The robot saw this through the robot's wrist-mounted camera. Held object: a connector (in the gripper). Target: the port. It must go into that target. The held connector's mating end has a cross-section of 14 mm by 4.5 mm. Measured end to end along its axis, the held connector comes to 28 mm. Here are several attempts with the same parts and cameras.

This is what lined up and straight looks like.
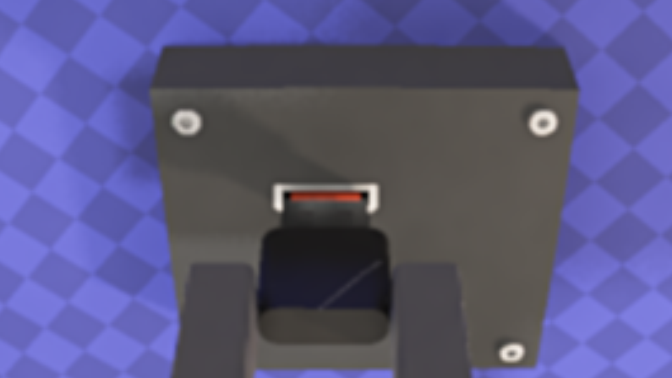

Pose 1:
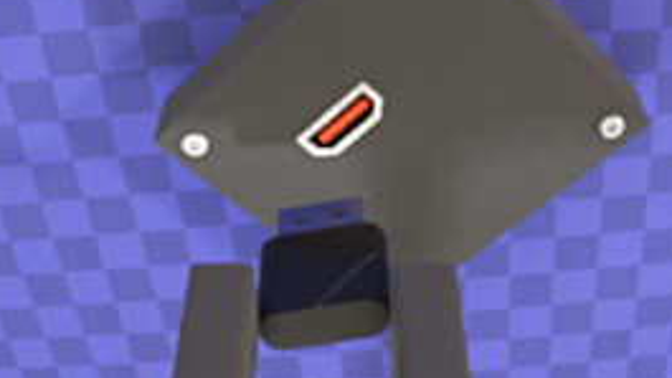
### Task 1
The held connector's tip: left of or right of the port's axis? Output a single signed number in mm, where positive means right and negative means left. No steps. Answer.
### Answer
-3.3
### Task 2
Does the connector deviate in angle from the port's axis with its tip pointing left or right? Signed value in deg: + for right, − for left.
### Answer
-1
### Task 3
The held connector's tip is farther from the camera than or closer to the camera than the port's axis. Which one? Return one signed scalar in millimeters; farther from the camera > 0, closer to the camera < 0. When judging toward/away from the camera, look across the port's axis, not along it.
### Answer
3.9

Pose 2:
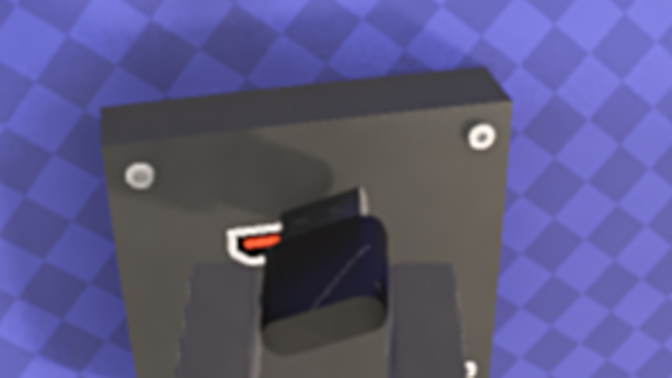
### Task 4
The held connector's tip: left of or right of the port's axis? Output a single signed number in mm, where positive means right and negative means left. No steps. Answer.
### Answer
9.0
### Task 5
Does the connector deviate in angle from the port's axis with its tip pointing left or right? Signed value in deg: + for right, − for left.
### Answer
13
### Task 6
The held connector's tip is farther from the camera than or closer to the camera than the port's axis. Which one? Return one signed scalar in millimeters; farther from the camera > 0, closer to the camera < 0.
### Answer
-4.5

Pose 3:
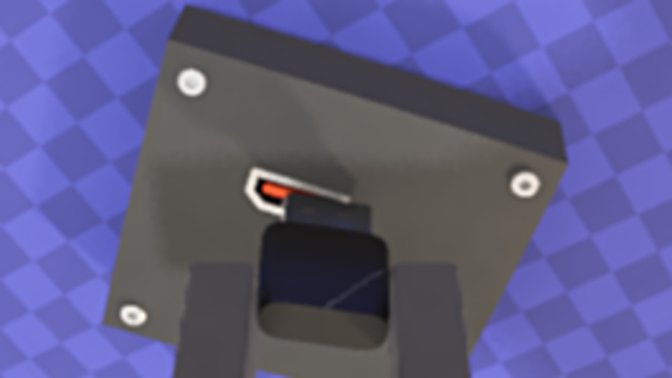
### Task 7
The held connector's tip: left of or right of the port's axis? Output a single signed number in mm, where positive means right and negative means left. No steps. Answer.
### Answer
5.1
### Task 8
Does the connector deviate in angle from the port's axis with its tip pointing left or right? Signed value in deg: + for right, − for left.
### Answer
-5
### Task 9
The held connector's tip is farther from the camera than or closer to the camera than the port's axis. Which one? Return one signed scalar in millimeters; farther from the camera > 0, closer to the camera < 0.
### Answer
-1.2

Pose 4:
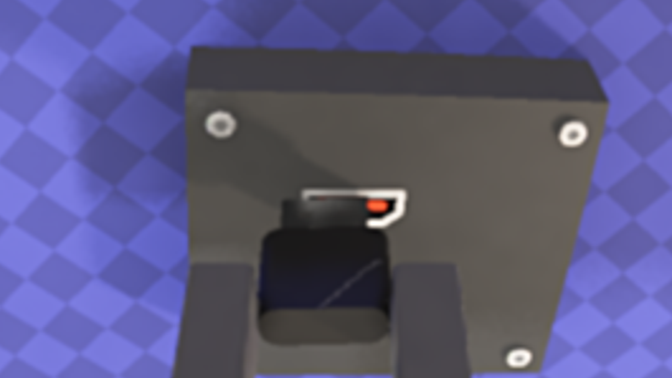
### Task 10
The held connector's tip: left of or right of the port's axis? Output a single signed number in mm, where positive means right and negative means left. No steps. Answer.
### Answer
-4.3
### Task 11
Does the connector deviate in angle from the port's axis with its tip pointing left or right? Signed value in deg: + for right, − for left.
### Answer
4
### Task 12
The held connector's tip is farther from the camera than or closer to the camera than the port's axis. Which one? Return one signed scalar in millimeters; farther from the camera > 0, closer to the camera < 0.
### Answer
-0.9

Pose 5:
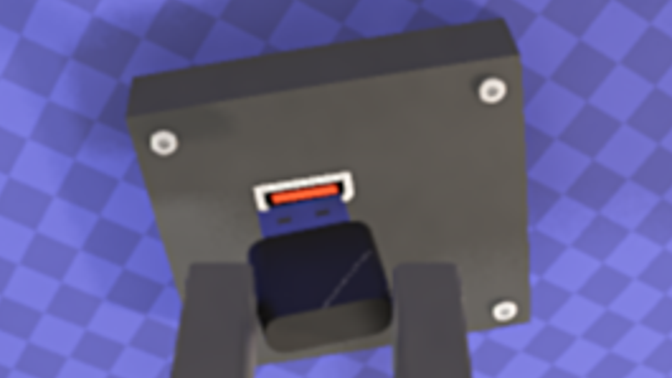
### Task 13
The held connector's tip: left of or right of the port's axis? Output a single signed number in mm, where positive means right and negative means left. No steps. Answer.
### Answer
-0.8
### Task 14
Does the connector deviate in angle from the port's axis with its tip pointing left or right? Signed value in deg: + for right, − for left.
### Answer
-5
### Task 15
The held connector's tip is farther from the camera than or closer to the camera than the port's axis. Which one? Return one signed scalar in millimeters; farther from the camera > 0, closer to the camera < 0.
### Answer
-6.0

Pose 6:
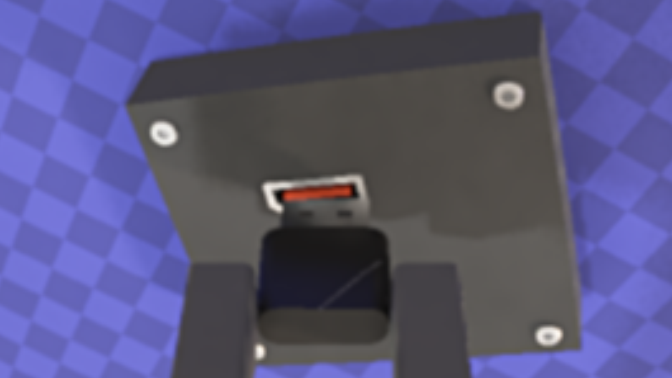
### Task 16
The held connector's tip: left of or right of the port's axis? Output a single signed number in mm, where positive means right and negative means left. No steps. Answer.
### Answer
2.0
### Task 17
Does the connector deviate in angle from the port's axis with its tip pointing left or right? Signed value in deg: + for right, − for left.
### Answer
-9
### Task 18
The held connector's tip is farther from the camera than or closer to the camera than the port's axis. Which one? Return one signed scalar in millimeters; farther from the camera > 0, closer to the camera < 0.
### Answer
0.4
